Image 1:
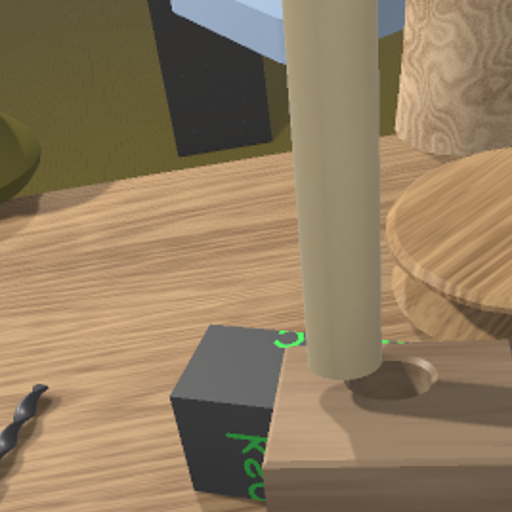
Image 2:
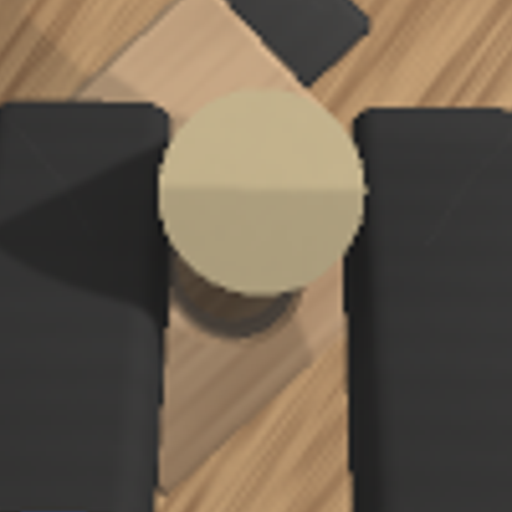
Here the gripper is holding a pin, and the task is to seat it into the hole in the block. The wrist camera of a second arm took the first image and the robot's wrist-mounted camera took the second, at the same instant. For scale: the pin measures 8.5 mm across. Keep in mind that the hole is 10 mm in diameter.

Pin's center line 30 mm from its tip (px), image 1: (332, 68)
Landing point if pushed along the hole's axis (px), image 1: (345, 390)
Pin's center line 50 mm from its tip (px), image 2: (258, 194)
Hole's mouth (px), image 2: (230, 274)

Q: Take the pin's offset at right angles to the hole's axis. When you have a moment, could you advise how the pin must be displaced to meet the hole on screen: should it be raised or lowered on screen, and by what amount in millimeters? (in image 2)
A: Lowered, 6 mm

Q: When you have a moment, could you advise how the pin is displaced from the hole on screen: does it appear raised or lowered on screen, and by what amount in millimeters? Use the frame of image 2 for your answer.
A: Raised, 6 mm
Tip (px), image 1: (344, 361)

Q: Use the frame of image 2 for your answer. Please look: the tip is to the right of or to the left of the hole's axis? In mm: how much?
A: Right, 2 mm

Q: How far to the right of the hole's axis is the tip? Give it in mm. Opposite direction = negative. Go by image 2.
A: 2
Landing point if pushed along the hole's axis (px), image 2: (254, 197)
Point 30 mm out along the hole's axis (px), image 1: (389, 100)
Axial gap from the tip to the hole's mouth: 4 mm
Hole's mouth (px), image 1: (390, 376)
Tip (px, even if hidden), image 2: (254, 197)

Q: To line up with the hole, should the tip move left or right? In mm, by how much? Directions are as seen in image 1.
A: Right, 5 mm

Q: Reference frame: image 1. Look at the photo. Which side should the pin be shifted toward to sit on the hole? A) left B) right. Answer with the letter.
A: B

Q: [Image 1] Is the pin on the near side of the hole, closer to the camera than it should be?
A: Yes

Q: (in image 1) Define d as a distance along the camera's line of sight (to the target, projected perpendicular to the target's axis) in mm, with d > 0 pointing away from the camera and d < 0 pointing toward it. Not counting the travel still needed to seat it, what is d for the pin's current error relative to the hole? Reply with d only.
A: -3

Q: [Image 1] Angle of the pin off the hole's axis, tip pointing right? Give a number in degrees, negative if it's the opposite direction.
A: 0
